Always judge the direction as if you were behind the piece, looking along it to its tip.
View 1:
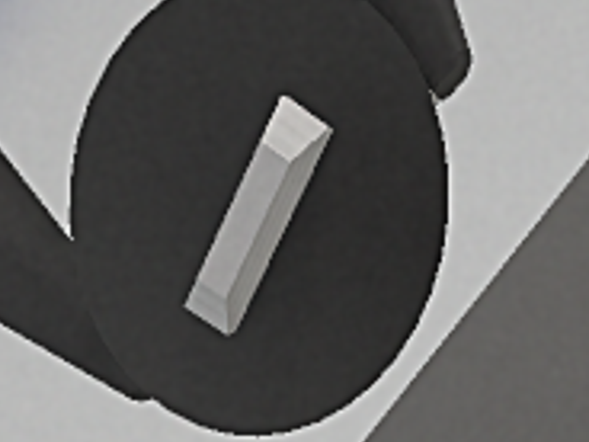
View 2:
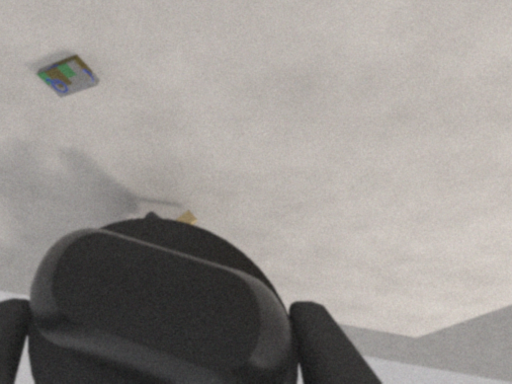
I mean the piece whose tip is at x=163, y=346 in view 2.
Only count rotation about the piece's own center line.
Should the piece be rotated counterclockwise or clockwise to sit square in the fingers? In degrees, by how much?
16.1° counterclockwise

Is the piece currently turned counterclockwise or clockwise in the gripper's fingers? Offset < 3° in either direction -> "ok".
Clockwise
